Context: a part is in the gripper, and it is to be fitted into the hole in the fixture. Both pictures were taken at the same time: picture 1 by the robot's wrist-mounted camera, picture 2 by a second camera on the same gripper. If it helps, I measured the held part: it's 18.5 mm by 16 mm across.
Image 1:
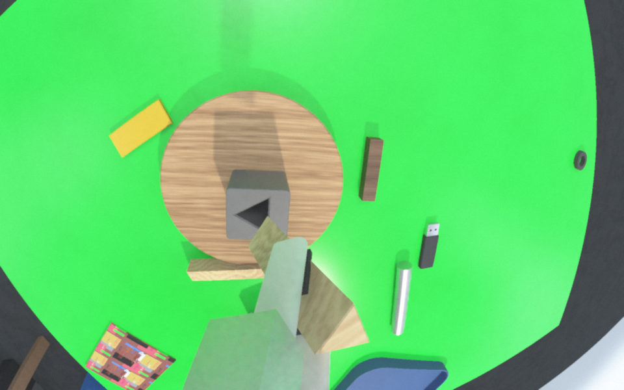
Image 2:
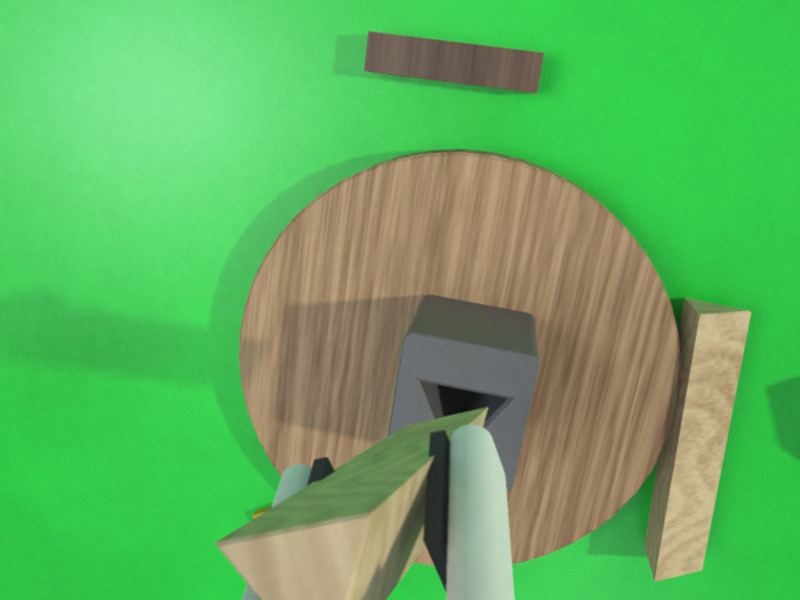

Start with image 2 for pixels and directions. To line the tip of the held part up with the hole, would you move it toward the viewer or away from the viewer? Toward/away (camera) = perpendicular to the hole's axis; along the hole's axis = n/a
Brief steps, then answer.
Image 2: tip at (453, 440), hole at (458, 414)
Image 1: tip at (265, 235), hole at (257, 215)
Let g be the gap along the axis, d the offset away from image 2's camera, and s the offset to the right in image 2
s ≈ -0.3 mm
In image 2 it looks 5.7 mm out along the axis: 0.41 g + 0.91 d = 5.7
In image 1 it looks 4.7 mm across the axis (right is positive): -1.0 d + 0.02 s = 4.7
Solving: g = 24.3 mm, d = -4.7 mm
Final answer: Away
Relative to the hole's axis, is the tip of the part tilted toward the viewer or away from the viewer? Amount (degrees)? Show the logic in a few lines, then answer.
Tip at (453, 440)
50 mm back along its center line: (391, 497)
If it were straight, that would be at (427, 587)
The difference has a component of 72.3 px toward the viewer
At about 5.83 px/mm, that's 72.3 / 5.83 = 12.4 mm
Its back end leans asin(12.4 / 50) = 14° that way, so its tip points away from the viewer
Final answer: Away, 14°
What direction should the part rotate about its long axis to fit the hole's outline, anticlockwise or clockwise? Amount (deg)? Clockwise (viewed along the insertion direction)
Clockwise, 26°
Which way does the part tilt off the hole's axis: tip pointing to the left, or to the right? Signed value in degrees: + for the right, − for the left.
9
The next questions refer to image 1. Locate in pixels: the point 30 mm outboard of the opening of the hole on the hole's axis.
(256, 241)
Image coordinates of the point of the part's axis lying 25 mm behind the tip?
(280, 254)
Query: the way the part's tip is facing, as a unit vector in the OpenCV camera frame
[-0.39, -0.24, 0.89]
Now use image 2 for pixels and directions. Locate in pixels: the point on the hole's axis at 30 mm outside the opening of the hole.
(448, 472)
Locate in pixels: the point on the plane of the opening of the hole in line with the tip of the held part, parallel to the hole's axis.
(460, 396)
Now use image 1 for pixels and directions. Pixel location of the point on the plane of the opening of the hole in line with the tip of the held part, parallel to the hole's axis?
(265, 215)
